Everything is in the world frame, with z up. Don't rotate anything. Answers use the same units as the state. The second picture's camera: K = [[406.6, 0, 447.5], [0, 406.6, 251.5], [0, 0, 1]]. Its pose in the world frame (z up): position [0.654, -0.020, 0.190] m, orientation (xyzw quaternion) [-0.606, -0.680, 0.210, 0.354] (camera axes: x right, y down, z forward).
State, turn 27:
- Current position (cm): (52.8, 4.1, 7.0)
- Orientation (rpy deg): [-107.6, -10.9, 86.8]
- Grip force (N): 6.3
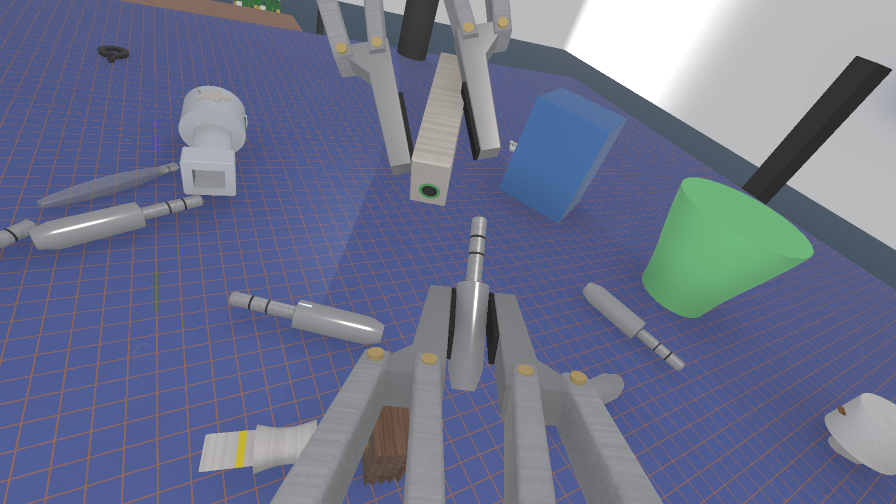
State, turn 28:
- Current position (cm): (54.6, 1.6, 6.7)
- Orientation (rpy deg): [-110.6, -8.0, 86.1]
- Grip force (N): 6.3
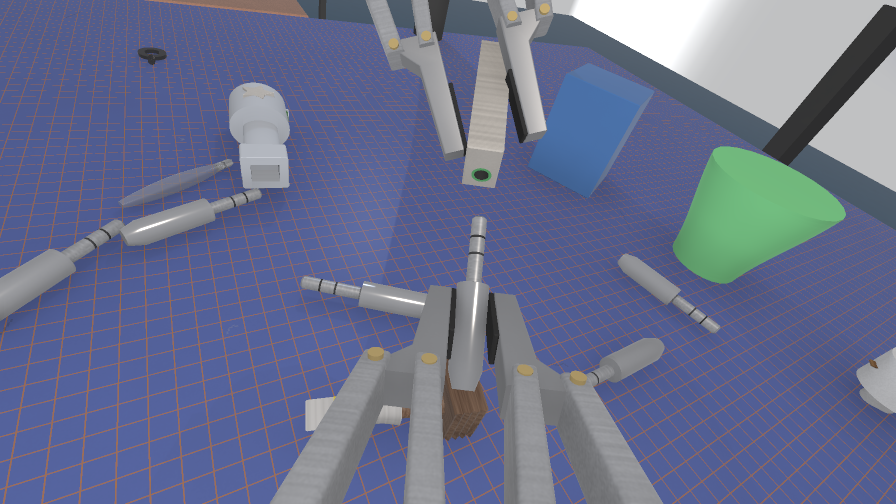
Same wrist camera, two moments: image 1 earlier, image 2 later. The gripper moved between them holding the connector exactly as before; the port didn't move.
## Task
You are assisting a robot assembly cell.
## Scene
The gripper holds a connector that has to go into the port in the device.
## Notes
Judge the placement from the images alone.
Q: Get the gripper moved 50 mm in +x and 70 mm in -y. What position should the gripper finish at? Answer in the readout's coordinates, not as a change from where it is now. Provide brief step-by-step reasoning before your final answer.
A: Now at (54.6, 1.6, 6.7)
Move by (5.0, -7.0, 0.0)
x: 54.6 + 5.0 = 59.6
y: 1.6 - 7.0 = -5.4
z: 6.7 + 0.0 = 6.7
So: (59.6, -5.4, 6.7)
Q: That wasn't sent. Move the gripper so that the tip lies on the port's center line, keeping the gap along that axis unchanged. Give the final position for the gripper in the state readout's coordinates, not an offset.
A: (54.6, 1.5, 6.7)
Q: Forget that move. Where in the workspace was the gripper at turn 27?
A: (52.8, 4.1, 7.0)
